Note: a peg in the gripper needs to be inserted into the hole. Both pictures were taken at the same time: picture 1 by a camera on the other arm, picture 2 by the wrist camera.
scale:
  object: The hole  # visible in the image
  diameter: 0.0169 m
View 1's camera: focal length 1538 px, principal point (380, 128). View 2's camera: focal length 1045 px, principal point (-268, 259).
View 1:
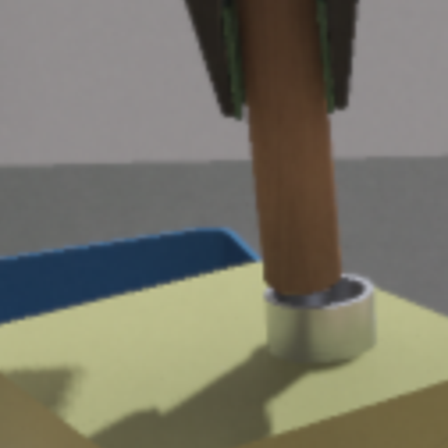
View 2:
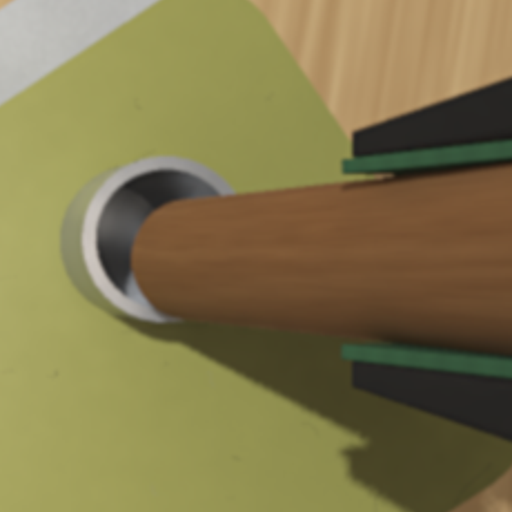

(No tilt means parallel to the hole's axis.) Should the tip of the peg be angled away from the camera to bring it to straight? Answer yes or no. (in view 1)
no
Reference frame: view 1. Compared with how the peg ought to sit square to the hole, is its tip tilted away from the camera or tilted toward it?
Away from the camera
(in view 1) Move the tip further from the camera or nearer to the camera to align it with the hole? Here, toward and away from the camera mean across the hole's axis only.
further
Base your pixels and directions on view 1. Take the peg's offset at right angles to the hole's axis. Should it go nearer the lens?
No
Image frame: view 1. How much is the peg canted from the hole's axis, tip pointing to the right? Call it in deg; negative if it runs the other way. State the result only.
1.0
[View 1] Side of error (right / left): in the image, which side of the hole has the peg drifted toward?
Left
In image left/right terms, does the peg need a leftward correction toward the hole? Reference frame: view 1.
No
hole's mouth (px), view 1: (318, 291)
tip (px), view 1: (303, 280)
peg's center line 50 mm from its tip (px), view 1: (278, 8)
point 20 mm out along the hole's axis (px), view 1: (311, 183)
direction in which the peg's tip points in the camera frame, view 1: [0.07, 0.94, 0.32]
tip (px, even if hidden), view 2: (186, 259)
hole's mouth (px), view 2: (166, 239)
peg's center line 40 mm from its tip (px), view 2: (443, 259)
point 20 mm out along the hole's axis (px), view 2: (240, 232)
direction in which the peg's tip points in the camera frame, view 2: [-0.08, 0.00, 1.00]
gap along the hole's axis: 0.0026 m
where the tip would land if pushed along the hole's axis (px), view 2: (177, 260)
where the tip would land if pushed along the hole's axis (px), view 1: (304, 294)
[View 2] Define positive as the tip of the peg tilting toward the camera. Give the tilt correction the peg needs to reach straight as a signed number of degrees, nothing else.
-6.7
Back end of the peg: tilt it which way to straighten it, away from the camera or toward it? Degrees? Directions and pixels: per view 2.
Toward the camera, 6.7°
